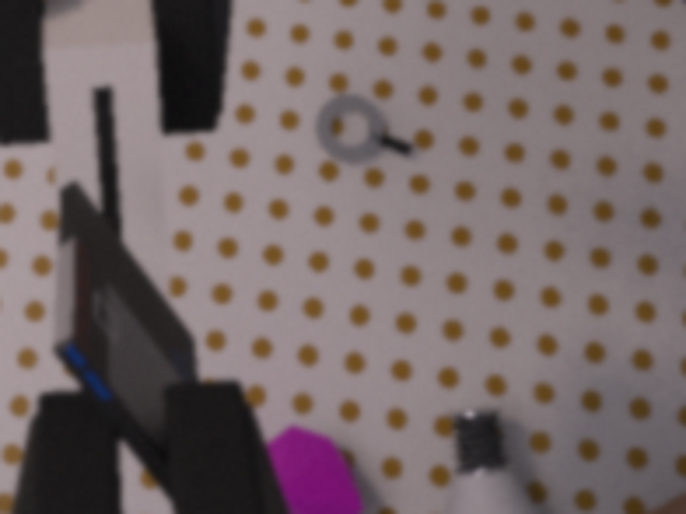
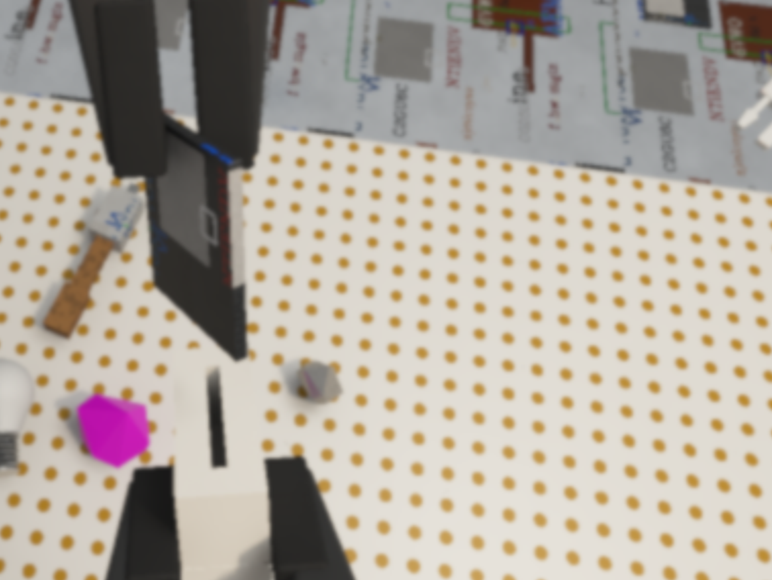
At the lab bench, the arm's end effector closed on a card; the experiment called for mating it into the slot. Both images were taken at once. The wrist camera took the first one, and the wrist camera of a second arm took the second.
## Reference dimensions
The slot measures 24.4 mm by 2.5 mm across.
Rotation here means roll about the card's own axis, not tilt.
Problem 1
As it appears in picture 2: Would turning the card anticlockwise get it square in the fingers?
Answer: no
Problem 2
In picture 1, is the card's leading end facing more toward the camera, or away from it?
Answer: away
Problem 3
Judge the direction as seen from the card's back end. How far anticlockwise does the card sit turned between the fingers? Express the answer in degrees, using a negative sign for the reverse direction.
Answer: 30
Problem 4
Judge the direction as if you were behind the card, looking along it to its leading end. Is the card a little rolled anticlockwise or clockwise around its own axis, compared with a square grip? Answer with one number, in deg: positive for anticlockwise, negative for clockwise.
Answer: 30
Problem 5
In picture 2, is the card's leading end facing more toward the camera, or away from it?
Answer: away
